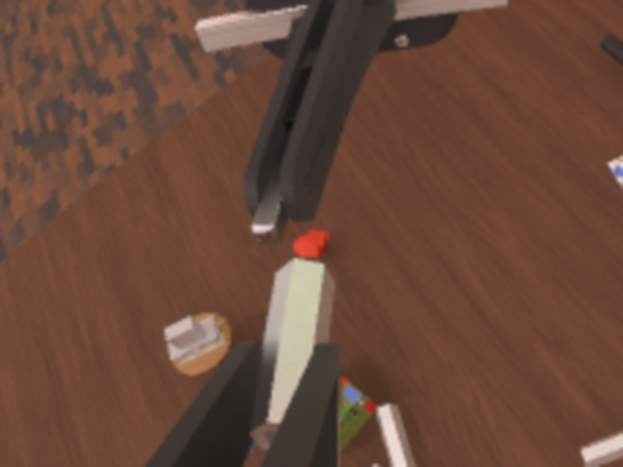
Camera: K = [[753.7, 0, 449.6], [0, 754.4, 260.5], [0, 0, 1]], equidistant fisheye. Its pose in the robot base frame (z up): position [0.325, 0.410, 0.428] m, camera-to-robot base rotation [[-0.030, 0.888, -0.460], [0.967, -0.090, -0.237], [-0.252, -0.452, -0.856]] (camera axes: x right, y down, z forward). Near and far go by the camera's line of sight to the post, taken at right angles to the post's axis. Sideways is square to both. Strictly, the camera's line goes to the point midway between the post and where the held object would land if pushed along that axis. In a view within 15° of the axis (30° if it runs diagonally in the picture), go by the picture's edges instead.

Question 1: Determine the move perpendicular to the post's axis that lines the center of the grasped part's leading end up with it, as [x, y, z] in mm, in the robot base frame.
[-1.2, -10.9, 5.7]
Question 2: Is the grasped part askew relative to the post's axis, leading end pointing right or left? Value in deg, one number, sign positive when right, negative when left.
-4
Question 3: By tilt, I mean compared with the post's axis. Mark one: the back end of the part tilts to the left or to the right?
right
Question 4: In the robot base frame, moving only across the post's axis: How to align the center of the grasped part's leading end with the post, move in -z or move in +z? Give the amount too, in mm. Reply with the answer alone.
5.7 mm +z
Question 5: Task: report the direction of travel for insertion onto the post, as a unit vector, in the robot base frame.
[-0.97, -0.02, -0.26]
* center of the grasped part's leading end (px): (305, 276)
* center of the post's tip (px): (265, 237)
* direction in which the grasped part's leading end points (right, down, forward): [0.00, -0.74, 0.67]
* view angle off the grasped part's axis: 50°
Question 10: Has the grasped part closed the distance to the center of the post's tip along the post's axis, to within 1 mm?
no
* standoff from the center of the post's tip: 9.5 mm
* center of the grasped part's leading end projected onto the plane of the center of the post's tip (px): (313, 248)
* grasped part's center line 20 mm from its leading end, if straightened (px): (289, 344)
